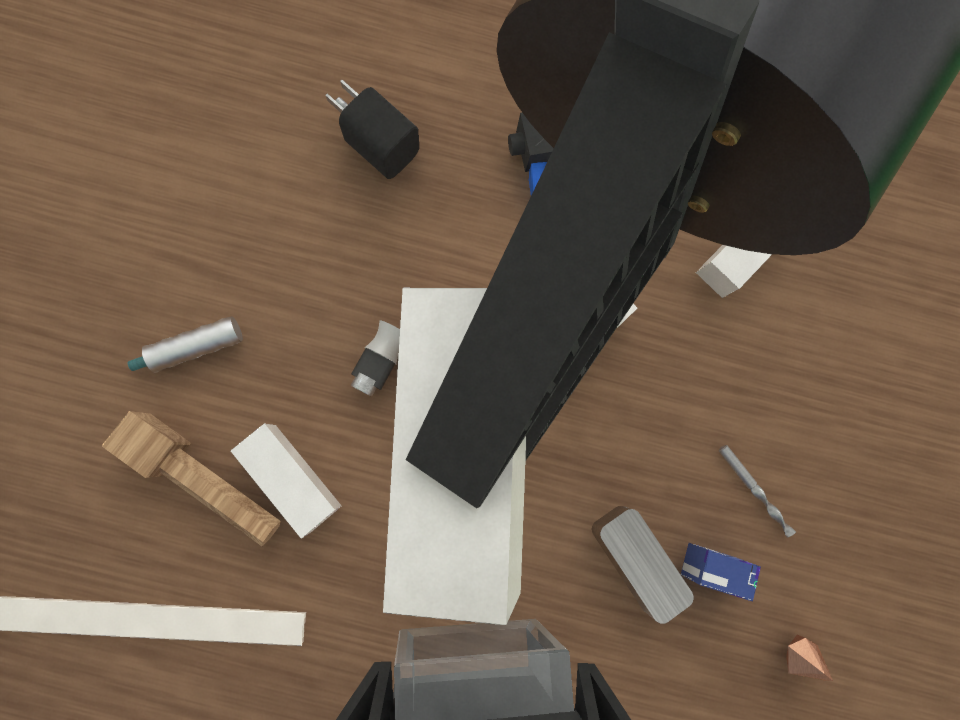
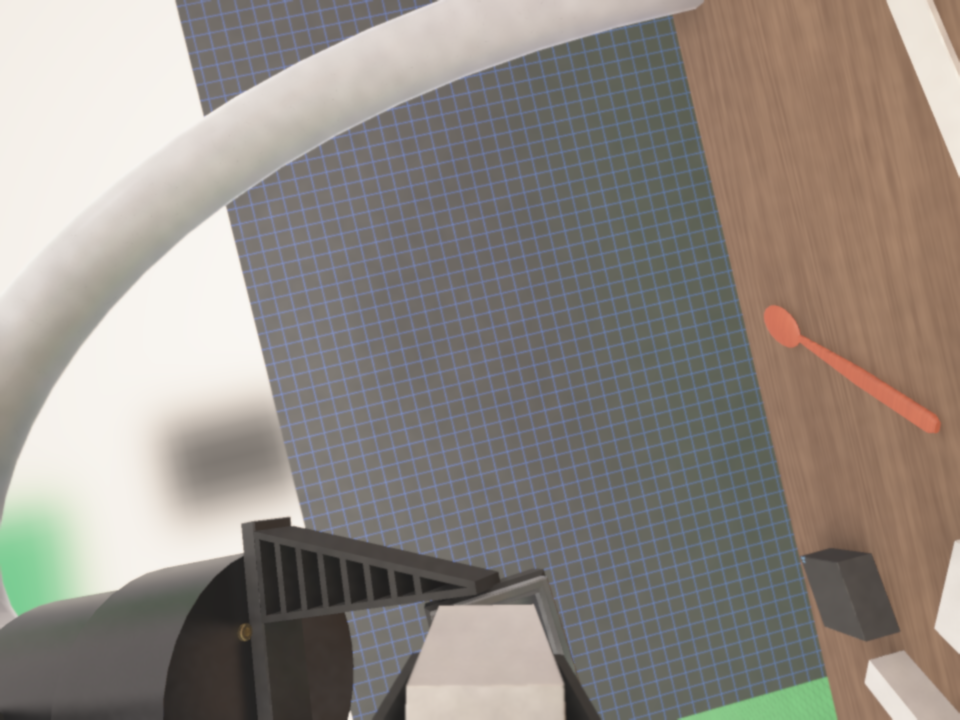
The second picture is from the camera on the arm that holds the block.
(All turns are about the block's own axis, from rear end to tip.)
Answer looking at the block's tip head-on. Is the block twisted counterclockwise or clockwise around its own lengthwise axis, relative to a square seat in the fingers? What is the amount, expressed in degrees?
clockwise, 1°
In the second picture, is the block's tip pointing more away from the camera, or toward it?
away
